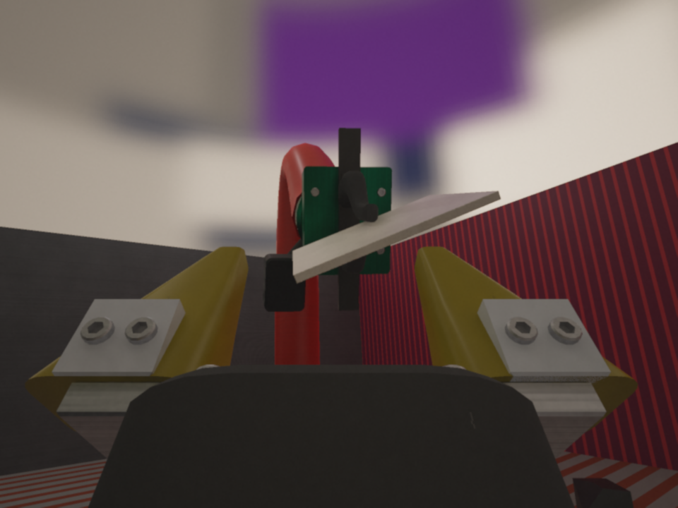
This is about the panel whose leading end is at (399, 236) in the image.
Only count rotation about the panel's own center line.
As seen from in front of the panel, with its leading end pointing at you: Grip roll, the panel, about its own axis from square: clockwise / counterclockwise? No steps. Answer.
Counterclockwise
